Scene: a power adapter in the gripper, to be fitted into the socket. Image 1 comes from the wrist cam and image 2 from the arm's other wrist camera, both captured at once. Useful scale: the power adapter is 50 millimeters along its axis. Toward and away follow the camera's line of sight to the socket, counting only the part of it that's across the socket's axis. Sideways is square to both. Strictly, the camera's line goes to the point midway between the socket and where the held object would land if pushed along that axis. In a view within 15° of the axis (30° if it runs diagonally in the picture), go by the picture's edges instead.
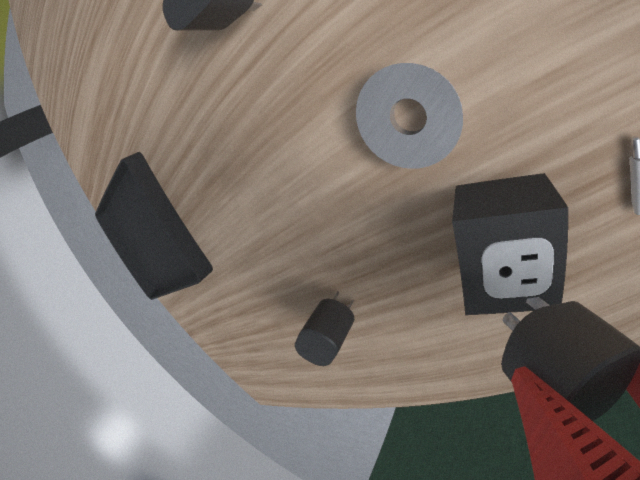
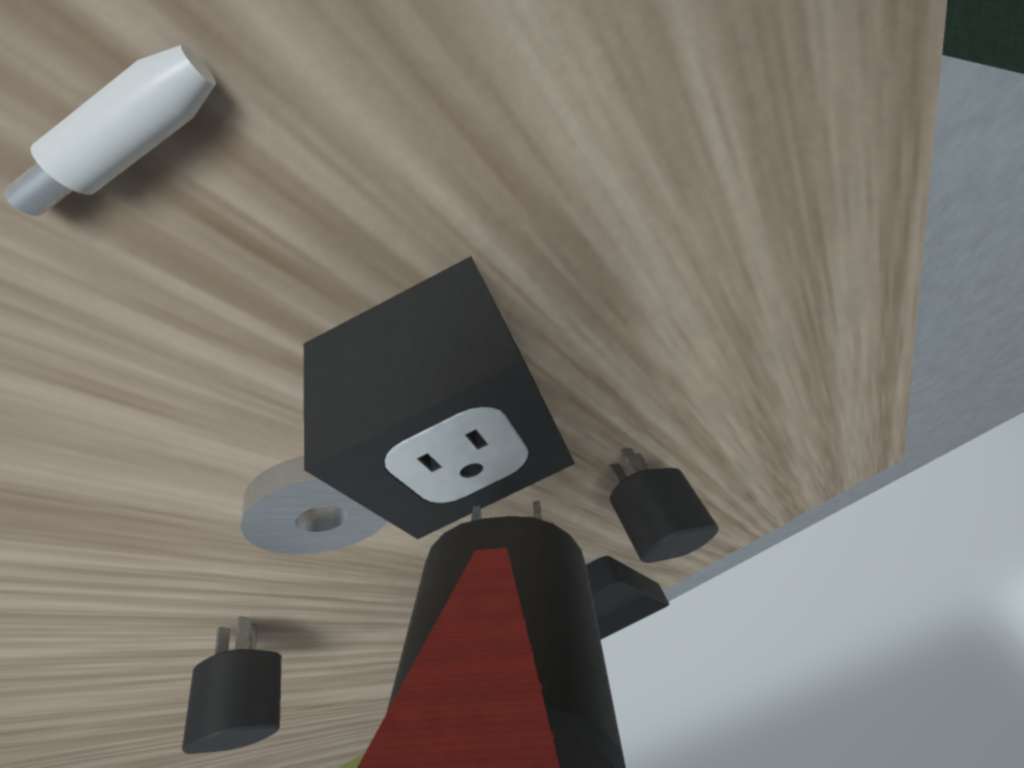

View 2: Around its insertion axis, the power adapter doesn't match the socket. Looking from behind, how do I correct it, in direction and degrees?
Counter-clockwise by 17°
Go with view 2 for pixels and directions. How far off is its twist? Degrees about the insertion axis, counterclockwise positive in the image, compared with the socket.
-17
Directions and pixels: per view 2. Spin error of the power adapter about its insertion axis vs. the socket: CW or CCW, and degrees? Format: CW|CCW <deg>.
CW 17
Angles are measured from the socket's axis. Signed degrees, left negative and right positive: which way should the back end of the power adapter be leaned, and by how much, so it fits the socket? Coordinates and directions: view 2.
+14°
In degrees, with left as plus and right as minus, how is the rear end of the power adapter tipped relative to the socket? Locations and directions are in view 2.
+14°
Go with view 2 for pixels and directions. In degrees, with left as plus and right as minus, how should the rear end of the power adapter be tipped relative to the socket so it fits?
-14°
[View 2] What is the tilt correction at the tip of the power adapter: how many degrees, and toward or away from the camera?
28° toward the camera
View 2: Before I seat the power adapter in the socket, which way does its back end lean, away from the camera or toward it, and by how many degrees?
Toward the camera, by 28 degrees.
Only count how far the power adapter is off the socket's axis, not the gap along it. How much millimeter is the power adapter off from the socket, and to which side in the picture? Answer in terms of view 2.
6 mm to the right
